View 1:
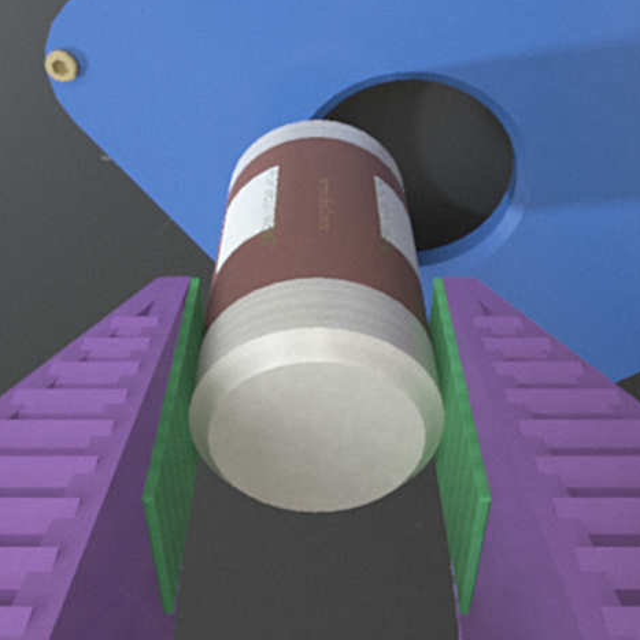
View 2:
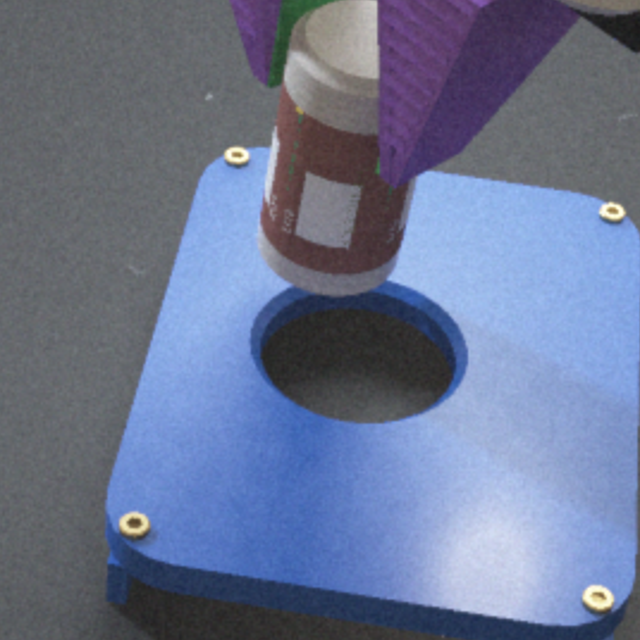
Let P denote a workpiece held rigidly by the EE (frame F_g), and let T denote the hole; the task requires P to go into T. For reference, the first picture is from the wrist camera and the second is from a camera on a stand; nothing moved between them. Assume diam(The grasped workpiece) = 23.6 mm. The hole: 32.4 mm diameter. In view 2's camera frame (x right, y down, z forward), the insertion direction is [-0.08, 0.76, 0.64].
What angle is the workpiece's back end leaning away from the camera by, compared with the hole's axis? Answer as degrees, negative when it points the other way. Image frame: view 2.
-3
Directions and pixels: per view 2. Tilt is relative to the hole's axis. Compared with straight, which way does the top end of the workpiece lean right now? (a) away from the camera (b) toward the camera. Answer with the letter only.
b
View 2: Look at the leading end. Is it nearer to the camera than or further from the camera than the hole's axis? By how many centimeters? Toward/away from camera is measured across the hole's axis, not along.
1.12 cm further
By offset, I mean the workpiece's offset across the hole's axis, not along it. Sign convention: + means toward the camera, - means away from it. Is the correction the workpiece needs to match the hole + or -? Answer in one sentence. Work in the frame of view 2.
The correction is +.
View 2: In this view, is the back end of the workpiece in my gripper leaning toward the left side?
No
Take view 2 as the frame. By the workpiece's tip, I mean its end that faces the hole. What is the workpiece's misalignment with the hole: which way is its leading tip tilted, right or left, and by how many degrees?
Left, 4 degrees
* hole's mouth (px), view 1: [407, 186]
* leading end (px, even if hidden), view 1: [316, 192]
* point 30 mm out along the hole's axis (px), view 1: [410, 311]
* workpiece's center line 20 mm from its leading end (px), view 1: [316, 278]
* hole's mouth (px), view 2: [359, 346]
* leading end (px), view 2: [326, 254]
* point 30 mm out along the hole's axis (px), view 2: [378, 204]
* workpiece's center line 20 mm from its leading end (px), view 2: [344, 163]
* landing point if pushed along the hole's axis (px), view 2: [321, 296]
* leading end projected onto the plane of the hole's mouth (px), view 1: [321, 160]
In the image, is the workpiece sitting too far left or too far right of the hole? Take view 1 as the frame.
Left
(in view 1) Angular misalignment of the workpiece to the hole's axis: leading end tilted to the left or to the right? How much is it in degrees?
5 degrees left
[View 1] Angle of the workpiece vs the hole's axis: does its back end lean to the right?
yes
